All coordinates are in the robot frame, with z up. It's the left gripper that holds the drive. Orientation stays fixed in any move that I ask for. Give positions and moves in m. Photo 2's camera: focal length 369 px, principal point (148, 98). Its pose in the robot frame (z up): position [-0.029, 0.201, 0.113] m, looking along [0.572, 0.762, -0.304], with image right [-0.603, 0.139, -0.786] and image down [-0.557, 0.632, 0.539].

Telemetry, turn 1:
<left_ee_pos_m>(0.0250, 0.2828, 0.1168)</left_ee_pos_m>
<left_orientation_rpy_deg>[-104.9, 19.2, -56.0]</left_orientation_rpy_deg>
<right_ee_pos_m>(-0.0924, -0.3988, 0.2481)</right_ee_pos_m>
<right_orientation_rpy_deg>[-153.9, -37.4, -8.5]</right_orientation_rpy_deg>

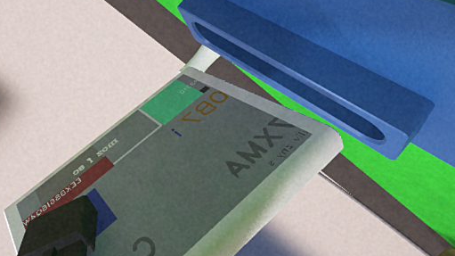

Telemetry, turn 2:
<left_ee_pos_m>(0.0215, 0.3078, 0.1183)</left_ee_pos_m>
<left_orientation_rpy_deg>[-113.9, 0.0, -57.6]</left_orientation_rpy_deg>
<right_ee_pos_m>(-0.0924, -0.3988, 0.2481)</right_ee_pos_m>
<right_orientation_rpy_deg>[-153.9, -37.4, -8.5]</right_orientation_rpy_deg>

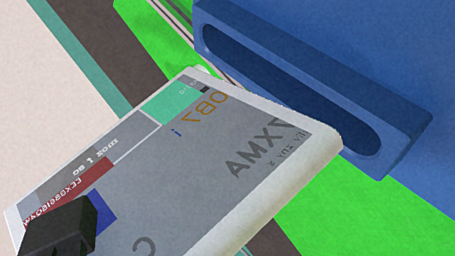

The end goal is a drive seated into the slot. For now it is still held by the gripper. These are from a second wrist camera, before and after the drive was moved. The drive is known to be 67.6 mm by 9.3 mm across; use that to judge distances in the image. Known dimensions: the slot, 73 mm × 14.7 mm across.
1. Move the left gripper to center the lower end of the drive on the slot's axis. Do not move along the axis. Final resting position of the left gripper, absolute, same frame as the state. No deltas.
(0.0209, 0.3082, 0.1183)
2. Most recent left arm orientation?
[-113.9, 0.0, -57.6]
